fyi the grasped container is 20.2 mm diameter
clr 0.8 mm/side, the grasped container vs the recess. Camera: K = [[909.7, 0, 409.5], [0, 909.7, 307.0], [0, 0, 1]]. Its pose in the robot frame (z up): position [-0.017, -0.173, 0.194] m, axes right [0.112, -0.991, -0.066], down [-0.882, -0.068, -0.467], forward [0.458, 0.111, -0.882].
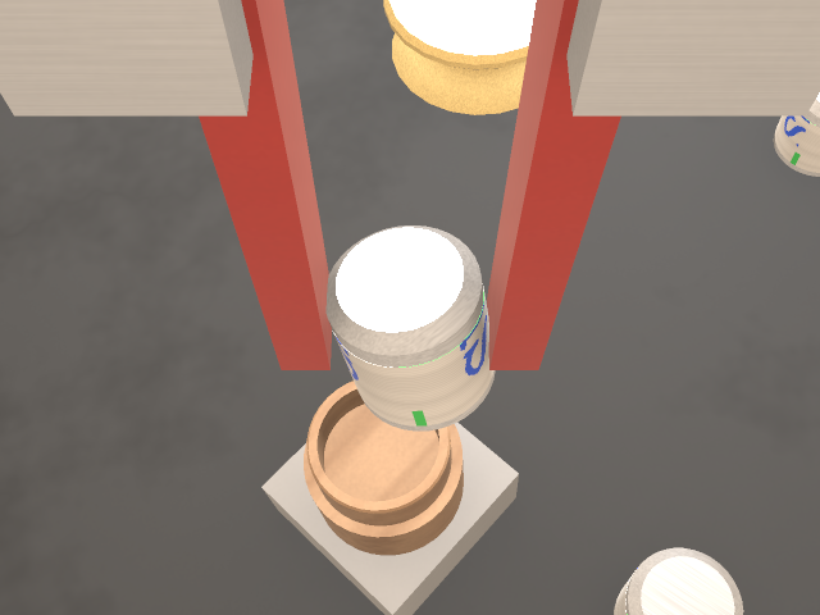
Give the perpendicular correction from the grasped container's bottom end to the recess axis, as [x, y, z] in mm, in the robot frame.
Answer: [0.2, 10.4, 0.0]
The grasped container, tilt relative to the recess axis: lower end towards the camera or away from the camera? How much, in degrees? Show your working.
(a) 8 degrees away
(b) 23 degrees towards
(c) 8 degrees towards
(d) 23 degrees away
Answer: If it were straight, the grasped container would be seen about 24° from end-on
It's seen about 32° from end-on
Its upper end leans 32 - 24 = 8° away from the camera, so its lower end points towards the camera
Answer: c
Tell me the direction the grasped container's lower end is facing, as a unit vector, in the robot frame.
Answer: [-0.11, -0.11, -0.99]
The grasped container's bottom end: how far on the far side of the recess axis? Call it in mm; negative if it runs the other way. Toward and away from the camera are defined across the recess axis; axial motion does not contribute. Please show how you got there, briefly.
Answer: Lower end at (427, 375), recess at (378, 441)
Gap along the axis ≈ 31.6 mm
Pushed straight in, it lands at (436, 447)
Its miss has a component of 17.9 px towards the camera
Scale that way ≈ 5.38 px/mm
Offset = 17.9 / 5.38 = 3.3 mm
Answer: -3.3
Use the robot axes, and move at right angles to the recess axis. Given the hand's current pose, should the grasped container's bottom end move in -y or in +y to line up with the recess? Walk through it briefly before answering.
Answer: Move right ≈ -9.9 mm, along [0.30, -0.95, 0.00]
Move away from the camera ≈ 3.3 mm, along [0.95, 0.30, 0.00]
y: -9.9 × -0.95 + 3.3 × 0.3 = 10.4 mm
Answer: +y
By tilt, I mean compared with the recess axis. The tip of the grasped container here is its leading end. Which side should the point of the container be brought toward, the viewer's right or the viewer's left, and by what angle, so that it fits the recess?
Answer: The viewer's left, 4°
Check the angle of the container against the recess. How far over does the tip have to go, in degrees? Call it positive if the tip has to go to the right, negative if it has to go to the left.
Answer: -4°
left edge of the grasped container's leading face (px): (373, 388)
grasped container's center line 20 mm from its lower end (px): (404, 296)
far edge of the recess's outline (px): (367, 385)
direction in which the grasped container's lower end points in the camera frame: [0.16, 0.57, 0.81]
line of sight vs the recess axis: 20 degrees
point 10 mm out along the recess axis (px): (372, 420)
